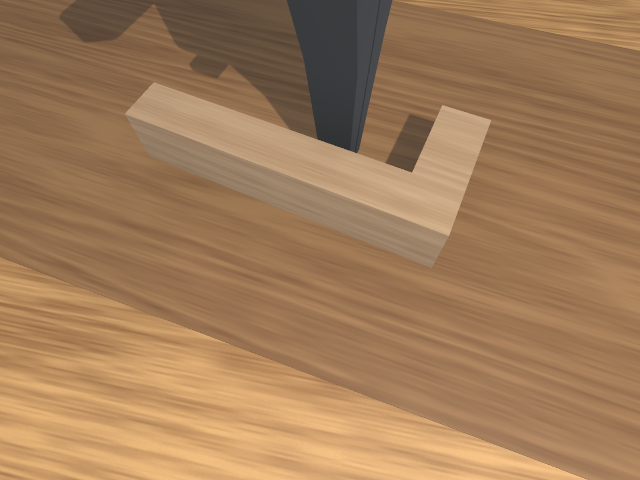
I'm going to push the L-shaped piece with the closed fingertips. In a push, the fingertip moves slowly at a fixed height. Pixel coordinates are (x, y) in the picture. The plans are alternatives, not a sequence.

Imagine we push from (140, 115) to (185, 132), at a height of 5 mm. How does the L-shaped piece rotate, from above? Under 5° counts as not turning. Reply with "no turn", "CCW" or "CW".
no turn

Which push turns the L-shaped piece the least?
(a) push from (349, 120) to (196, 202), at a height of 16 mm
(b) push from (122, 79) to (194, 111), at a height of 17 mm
(b)

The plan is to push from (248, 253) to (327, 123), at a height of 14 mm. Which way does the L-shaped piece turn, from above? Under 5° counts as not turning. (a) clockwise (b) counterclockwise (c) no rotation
a

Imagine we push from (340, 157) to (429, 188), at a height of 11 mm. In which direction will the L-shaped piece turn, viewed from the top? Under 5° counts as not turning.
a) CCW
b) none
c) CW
b

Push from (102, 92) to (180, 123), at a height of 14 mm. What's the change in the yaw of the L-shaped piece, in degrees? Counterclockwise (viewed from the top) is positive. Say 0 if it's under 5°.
0

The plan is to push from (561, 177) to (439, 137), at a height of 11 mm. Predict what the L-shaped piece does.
It slides, and turns counterclockwise by about 10° (seen from above).
